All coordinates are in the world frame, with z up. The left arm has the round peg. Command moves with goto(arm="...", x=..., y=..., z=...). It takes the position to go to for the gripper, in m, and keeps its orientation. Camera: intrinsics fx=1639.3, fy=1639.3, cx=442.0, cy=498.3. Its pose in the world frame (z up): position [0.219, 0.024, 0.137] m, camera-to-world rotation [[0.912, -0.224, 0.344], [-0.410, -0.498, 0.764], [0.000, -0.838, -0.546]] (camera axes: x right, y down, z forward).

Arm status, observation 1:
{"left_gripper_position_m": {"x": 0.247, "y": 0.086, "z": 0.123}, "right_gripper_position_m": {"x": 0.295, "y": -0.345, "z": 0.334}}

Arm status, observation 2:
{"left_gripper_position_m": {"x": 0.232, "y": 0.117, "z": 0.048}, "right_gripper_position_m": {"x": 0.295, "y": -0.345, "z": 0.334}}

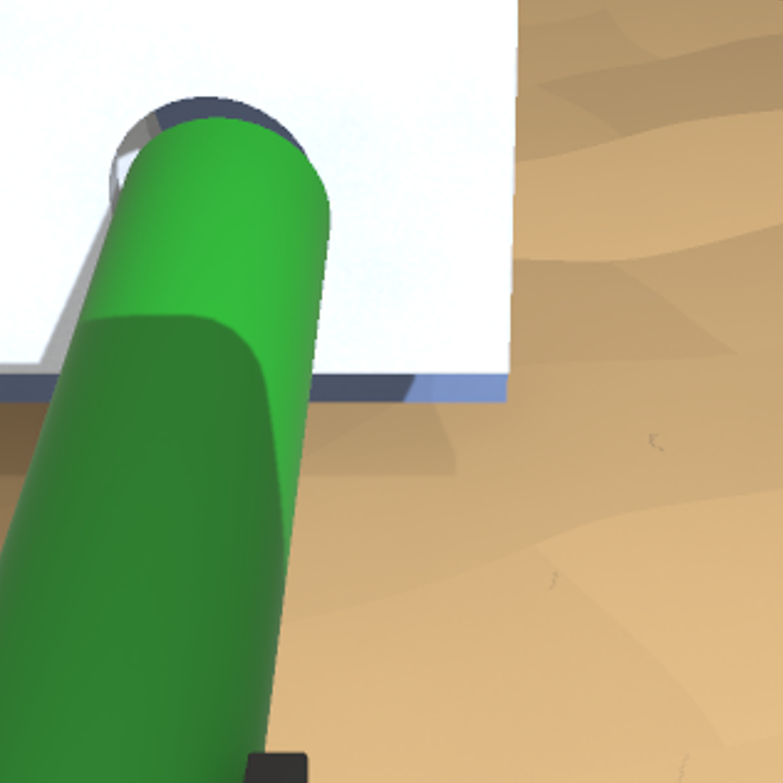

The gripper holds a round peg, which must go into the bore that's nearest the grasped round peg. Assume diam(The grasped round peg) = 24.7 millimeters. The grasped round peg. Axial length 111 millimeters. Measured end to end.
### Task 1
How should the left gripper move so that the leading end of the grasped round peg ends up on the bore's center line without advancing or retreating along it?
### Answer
goto(arm="left", x=0.230, y=0.118, z=0.047)
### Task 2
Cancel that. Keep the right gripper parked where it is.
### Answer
goto(arm="right", x=0.295, y=-0.345, z=0.334)
